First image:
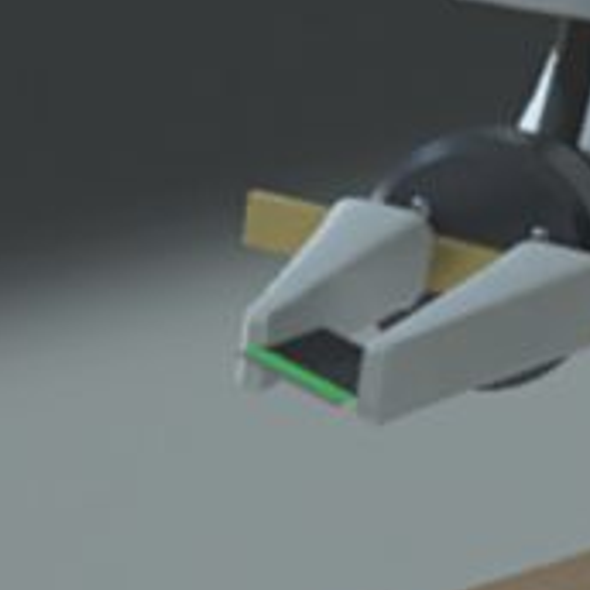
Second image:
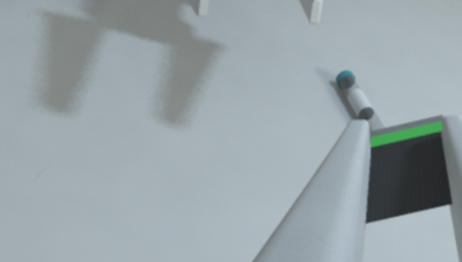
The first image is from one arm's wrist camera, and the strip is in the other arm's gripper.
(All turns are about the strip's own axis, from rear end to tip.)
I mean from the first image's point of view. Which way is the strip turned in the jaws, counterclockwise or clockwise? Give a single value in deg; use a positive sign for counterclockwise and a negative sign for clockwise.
-12.1
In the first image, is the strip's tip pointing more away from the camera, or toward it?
Toward
